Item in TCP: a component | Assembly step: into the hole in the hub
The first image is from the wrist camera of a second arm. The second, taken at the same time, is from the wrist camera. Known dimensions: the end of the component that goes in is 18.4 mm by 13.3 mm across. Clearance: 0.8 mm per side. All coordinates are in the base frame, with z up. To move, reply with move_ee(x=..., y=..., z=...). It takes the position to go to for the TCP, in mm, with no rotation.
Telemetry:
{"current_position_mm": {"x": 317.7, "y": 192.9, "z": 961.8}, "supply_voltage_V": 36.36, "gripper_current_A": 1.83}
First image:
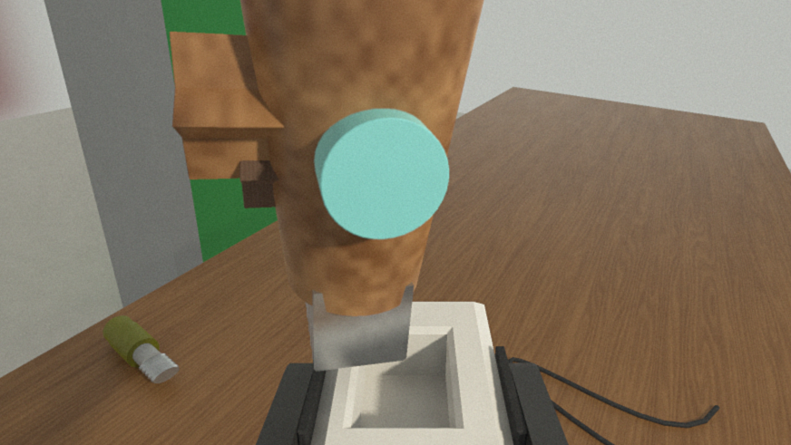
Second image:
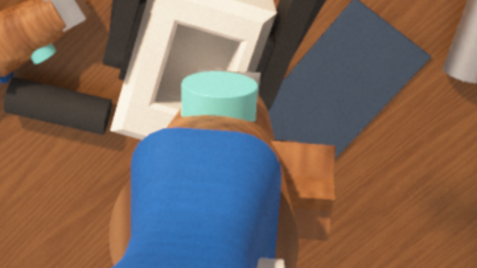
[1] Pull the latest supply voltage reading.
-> 36.36 V
